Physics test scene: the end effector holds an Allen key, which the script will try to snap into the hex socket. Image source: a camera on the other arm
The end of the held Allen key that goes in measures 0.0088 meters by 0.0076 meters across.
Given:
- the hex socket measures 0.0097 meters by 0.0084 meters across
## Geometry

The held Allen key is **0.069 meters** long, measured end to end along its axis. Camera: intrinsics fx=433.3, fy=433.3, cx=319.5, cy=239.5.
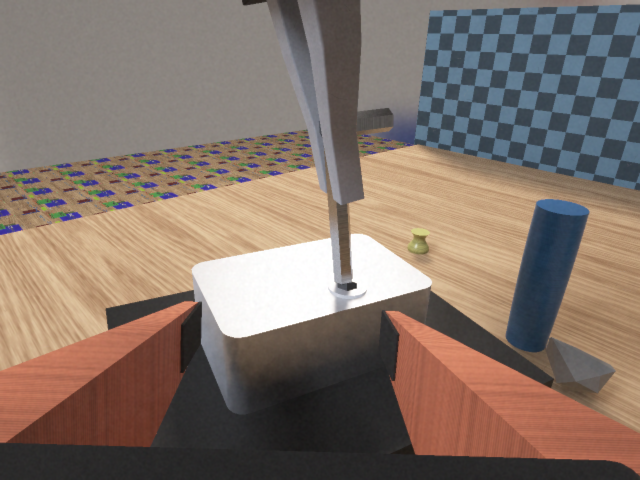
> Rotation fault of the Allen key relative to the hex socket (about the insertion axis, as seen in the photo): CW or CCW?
CW

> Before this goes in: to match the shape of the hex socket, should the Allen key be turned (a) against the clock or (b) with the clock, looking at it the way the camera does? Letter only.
a

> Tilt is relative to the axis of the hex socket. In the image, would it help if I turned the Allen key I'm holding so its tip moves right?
No

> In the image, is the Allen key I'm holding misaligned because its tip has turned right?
Yes

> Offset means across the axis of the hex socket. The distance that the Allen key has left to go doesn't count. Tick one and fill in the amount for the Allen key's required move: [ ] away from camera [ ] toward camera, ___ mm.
Toward camera, 2.8 mm

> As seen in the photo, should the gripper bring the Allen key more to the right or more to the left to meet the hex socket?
It should bring it more to the right.

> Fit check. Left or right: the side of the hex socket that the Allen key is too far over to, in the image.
Left

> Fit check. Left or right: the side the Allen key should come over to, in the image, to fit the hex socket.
Right
